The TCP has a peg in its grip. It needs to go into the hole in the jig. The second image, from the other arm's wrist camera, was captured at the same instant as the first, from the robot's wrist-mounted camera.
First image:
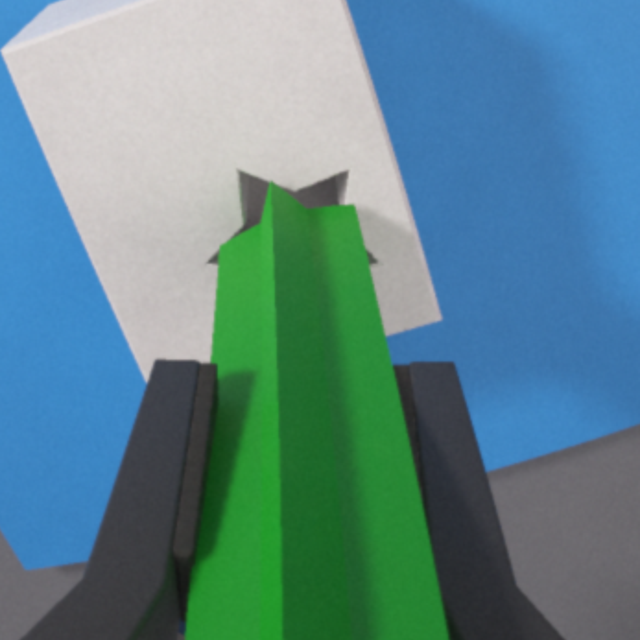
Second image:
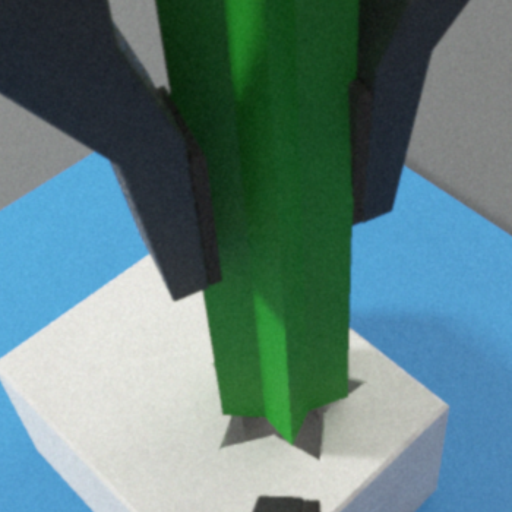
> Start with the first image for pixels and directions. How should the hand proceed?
Turn the peg 18° anticlockwise, as seen from its rear end. Then slide it straight in.
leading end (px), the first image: [293, 244]
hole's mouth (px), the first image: [293, 239]
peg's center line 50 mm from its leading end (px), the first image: [313, 523]
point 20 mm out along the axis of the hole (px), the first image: [295, 322]
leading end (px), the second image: [283, 389]
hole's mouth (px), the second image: [283, 394]
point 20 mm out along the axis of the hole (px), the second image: [274, 309]
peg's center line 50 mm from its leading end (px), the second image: [263, 111]
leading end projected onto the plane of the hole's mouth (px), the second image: [283, 394]
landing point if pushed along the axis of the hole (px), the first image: [293, 239]
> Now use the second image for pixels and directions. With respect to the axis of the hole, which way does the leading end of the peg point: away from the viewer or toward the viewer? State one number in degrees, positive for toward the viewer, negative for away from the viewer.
1
